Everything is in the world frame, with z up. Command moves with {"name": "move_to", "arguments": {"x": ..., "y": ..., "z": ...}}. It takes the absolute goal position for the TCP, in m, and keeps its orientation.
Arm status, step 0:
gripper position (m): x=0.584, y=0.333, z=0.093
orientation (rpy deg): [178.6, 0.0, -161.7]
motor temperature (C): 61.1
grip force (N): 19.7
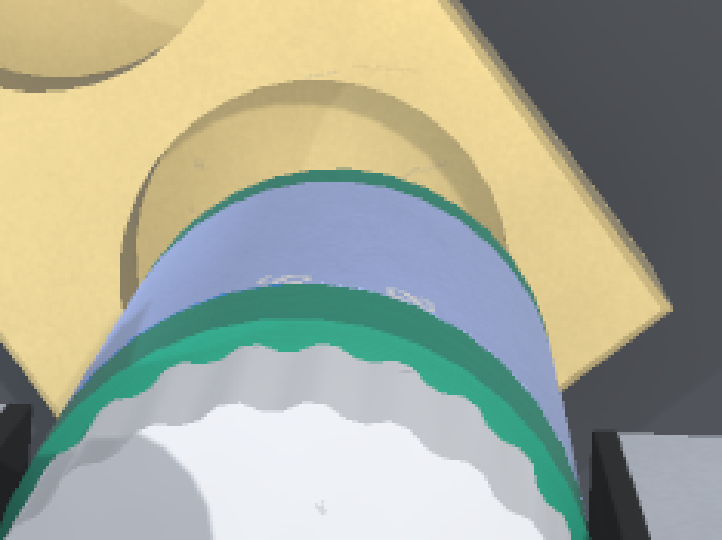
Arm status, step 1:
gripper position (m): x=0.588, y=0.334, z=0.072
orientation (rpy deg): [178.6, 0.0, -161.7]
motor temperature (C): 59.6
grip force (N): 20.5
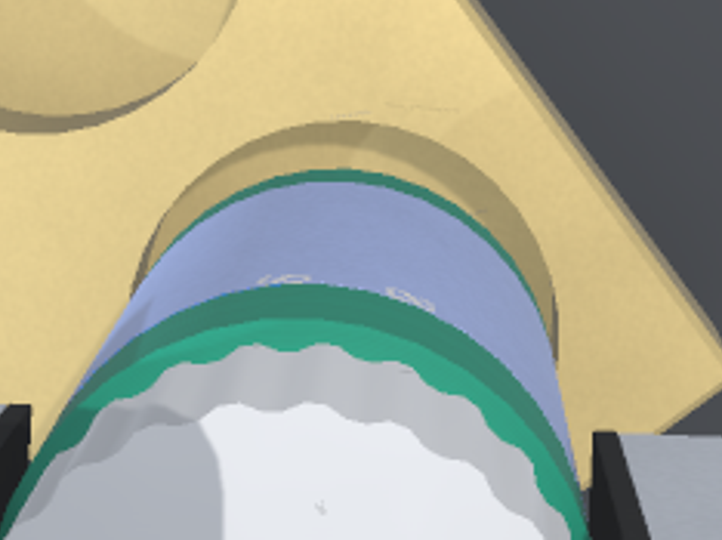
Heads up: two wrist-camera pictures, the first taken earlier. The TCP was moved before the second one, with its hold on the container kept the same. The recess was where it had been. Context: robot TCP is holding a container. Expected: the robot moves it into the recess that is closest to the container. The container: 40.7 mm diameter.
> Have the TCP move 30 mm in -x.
{"name": "move_to", "arguments": {"x": 0.558, "y": 0.334, "z": 0.072}}
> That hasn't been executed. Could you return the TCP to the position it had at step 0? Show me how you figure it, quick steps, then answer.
Now at x=0.588, y=0.334, z=0.072
Move by x=-0.004, y=-0.001, z=0.021
x: 0.588 - 0.004 = 0.584
y: 0.334 - 0.001 = 0.333
z: 0.072 + 0.021 = 0.093
So: {"name": "move_to", "arguments": {"x": 0.584, "y": 0.333, "z": 0.093}}
